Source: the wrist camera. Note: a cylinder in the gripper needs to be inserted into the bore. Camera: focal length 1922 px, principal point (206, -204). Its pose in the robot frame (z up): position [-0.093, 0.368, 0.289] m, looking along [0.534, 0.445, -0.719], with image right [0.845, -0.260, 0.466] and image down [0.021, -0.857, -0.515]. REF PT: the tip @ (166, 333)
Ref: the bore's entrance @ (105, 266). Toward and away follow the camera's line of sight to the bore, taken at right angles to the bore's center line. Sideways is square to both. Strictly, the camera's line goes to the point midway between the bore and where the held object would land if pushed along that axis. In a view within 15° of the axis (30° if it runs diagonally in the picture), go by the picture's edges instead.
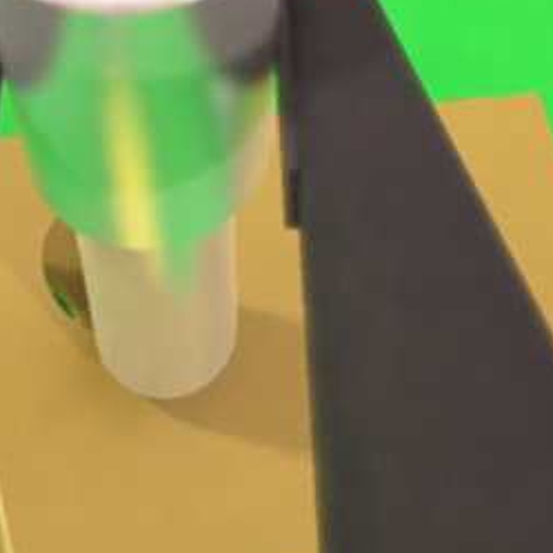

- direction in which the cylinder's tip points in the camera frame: [0.01, 0.57, 0.82]

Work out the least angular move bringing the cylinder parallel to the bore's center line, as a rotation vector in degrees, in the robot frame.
[7, 28, 0]
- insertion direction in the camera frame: [-0.47, 0.52, 0.72]

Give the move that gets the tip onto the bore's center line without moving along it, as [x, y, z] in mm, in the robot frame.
[-2.5, 9.6, 0.0]
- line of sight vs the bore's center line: 32°

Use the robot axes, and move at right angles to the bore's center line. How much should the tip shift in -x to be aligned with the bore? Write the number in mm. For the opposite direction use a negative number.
2
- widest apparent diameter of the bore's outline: 140 px
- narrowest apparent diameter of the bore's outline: 118 px

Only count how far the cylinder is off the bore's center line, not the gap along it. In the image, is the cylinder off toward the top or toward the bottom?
Bottom

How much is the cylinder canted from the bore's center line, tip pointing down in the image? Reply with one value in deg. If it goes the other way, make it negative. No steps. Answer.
18

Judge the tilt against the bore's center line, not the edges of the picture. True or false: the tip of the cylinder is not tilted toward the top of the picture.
True
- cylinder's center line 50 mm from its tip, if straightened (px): (415, 159)
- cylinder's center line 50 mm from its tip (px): (147, 140)

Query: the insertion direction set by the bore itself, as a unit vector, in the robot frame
[0.00, 0.00, -1.00]
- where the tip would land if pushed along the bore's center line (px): (145, 347)
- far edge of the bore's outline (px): (152, 232)
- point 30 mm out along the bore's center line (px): (232, 165)

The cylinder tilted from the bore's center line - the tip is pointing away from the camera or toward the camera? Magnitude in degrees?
away, 23°

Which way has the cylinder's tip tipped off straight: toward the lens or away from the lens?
Away from the lens, by 23°.
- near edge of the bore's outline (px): (56, 301)
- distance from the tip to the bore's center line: 10 mm
